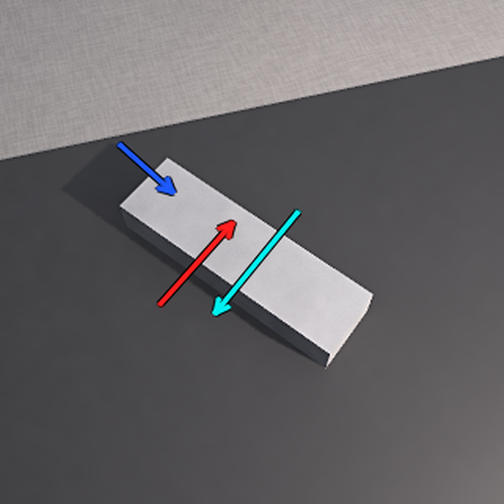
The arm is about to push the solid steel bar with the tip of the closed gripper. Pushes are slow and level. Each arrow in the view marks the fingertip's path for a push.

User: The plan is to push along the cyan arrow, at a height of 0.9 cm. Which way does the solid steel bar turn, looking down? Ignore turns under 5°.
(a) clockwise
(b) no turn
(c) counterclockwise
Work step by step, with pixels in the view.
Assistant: The push goes from (297, 212) to (215, 312).
In the view, it goes mostly down.
The center of mass is at (243, 258).
The push's line passes right of the center of mass.
Pushing down, right of the center of mass, turns it clockwise.
Answer: a
